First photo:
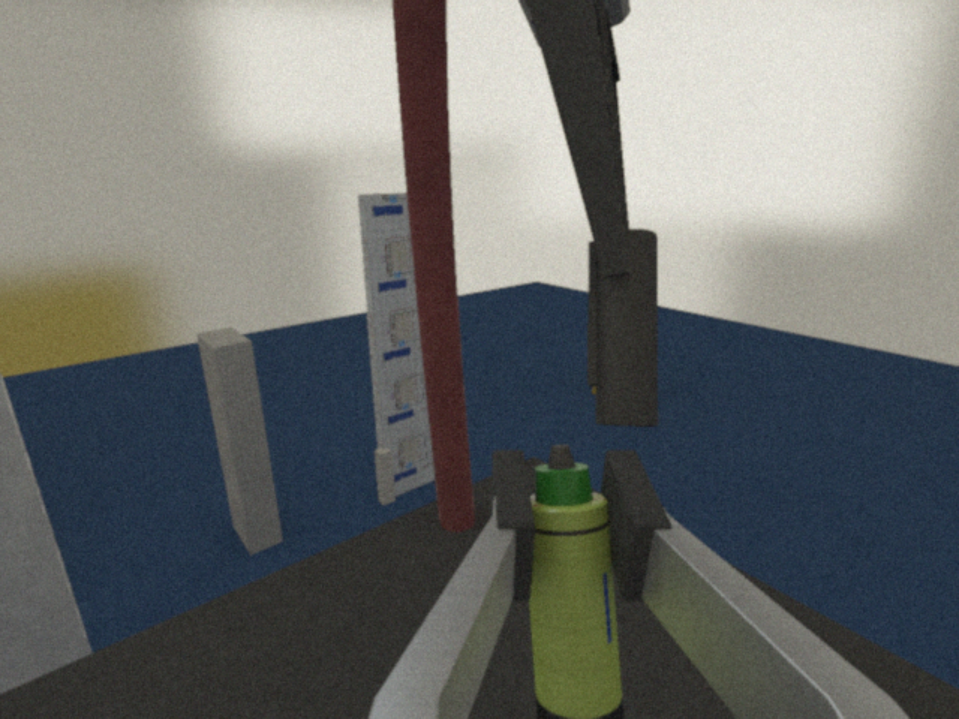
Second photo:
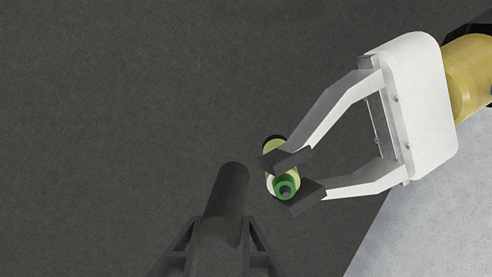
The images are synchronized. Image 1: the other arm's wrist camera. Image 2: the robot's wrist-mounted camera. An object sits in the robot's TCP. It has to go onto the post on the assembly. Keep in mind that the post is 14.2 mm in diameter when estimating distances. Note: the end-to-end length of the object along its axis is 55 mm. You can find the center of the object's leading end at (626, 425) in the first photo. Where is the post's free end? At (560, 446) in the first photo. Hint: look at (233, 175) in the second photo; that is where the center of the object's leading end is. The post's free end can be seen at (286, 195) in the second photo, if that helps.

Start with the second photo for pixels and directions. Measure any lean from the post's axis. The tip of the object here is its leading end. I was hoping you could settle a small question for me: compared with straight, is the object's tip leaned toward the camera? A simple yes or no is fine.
No
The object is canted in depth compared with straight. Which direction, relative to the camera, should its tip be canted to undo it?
Toward the camera
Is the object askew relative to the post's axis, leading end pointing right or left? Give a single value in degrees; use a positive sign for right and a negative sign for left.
4
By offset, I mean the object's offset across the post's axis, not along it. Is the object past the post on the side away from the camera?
No
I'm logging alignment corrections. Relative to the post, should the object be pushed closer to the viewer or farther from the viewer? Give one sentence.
It should be pushed farther from the viewer.
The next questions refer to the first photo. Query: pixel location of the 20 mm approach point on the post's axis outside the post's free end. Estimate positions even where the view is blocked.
(554, 365)
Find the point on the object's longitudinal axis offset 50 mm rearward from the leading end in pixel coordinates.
(626, 255)
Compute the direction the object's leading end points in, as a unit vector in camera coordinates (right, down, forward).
[-0.02, 1.00, -0.07]
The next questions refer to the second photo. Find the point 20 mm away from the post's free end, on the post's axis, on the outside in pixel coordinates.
(290, 216)
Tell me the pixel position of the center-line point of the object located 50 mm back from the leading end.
(220, 228)
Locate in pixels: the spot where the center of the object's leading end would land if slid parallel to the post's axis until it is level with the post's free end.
(233, 174)
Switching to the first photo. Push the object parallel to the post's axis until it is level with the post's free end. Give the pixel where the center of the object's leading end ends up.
(626, 430)
